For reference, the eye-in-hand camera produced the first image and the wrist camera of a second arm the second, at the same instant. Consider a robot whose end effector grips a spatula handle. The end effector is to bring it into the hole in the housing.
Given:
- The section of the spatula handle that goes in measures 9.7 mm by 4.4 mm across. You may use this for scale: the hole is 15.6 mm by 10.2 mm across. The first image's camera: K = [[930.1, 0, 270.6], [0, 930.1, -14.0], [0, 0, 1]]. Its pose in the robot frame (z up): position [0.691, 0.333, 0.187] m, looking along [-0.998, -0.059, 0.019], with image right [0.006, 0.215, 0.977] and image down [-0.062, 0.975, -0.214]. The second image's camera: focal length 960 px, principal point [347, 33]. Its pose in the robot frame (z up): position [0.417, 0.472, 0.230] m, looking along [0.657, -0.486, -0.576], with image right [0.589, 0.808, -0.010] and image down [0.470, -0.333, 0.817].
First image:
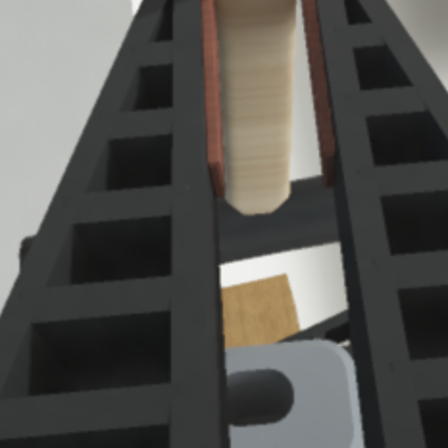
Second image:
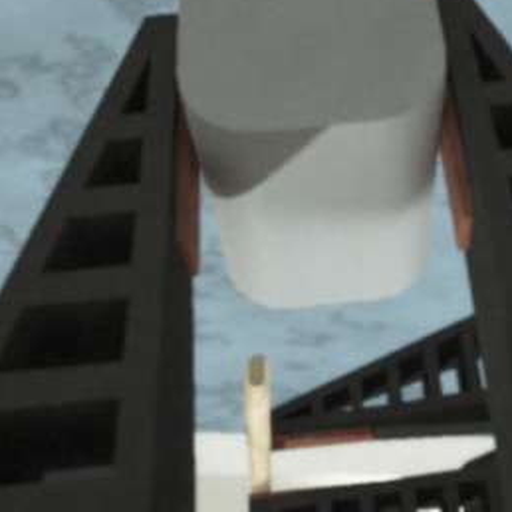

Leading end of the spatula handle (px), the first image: [257, 205]
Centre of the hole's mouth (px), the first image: [254, 397]
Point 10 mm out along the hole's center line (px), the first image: [251, 382]
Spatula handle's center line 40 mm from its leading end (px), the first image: [255, 37]
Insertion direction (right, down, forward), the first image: [0.04, 0.62, 0.78]
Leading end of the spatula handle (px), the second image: [256, 370]
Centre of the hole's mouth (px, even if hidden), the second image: [305, 165]
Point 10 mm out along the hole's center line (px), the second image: [309, 203]
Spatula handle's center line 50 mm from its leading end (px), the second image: [260, 471]
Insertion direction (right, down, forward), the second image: [-0.02, -0.64, -0.77]
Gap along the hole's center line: 58.2 mm
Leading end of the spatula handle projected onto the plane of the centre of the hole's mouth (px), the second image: [213, 204]
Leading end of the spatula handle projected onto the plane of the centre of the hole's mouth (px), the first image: [272, 331]

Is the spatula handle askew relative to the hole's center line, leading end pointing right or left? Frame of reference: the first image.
Left

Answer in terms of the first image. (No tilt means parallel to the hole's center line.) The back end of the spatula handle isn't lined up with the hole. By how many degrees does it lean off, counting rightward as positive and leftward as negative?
+4°

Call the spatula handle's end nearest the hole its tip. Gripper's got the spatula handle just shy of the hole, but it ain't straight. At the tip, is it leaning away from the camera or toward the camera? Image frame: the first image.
Toward

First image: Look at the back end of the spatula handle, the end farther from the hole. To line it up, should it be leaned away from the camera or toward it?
Toward it

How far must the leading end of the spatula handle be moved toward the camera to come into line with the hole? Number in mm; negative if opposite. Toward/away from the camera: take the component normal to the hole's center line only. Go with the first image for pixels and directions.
11.8

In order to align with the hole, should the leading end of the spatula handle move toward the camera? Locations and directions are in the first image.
Yes

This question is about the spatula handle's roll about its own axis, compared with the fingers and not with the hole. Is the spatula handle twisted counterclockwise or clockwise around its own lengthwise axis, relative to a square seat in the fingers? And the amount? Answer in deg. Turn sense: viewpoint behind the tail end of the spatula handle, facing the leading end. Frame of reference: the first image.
Counterclockwise, 2°

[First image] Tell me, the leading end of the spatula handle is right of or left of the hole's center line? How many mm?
Right, 5.7 mm

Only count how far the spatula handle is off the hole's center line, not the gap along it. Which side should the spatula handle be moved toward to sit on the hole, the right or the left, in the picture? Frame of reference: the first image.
left
